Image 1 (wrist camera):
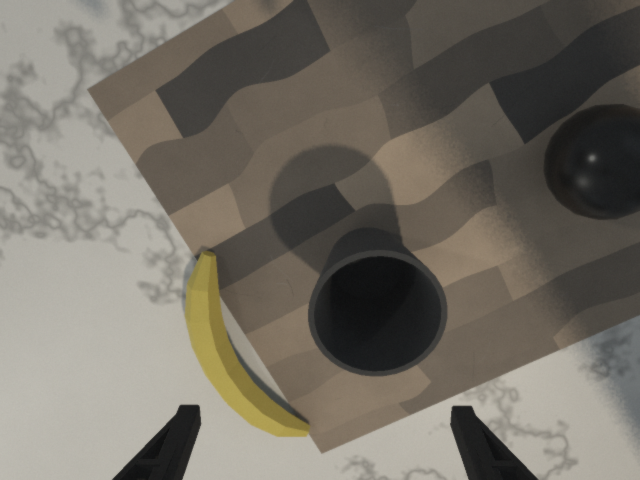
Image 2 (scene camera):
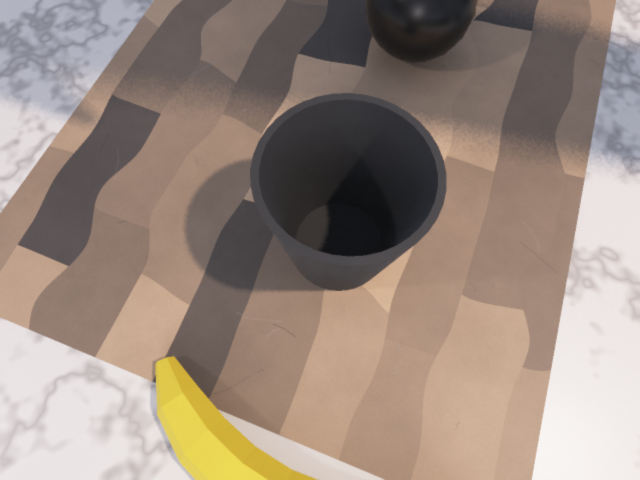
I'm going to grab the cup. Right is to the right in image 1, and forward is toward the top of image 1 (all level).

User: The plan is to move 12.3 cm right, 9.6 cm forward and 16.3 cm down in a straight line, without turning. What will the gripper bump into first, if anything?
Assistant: Nothing
